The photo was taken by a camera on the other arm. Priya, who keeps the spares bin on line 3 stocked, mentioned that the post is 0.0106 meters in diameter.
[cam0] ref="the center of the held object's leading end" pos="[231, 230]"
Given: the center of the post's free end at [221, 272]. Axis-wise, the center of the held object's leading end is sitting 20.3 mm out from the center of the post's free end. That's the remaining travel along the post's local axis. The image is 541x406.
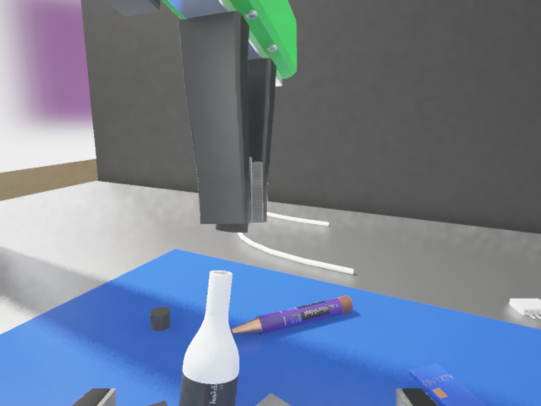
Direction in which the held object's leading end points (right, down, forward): [-0.11, 0.99, 0.00]
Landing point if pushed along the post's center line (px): [227, 272]
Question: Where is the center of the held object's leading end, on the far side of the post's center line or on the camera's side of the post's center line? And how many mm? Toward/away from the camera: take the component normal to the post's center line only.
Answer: Can't tell exactly from this view: somewhere between 2.0 mm to the camera's side and 9.0 mm to the far side. A closer look or another angle would help.
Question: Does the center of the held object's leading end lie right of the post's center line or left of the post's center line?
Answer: Right
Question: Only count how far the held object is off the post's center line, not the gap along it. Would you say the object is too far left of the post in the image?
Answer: No
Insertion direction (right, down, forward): [-0.11, 0.99, 0.00]
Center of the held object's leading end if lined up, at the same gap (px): [225, 230]
